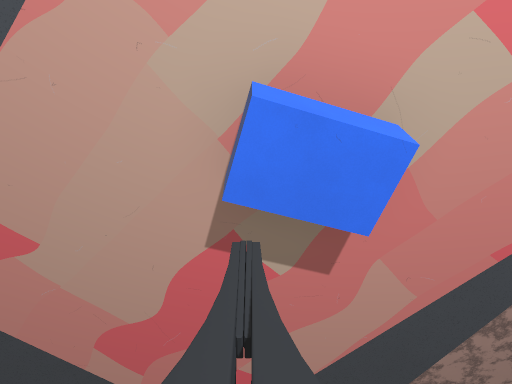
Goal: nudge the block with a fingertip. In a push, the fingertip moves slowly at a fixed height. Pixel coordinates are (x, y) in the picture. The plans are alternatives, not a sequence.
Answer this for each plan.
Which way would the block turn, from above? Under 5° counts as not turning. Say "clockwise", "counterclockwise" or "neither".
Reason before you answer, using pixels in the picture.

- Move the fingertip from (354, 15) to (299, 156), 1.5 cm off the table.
Center of mass: (312, 161)
Looking along the push, its line passes 0.8 cm right of the center of mass.
Pushing on the right turns it counterclockwise.
Answer: counterclockwise

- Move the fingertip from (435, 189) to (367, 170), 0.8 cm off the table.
Center of mass: (312, 161)
Looking along the push, its line passes 0.1 cm right of the center of mass.
That leaves almost no lever to turn it.
Answer: neither

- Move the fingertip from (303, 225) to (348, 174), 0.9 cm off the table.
Center of mass: (312, 161)
Looking along the push, its line passes 2.5 cm right of the center of mass.
Pushing on the right turns it counterclockwise.
Answer: counterclockwise
